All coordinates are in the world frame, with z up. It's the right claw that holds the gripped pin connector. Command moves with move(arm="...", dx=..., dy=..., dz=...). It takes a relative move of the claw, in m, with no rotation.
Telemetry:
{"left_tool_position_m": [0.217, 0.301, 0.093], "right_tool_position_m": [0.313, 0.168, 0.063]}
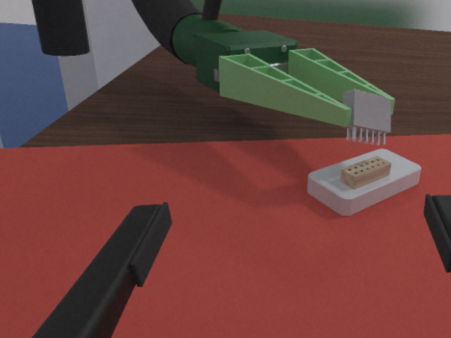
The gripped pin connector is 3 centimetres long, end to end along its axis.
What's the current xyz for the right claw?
[0.313, 0.168, 0.063]

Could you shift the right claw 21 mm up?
move(arm="right", dx=0.000, dy=0.000, dz=0.021)
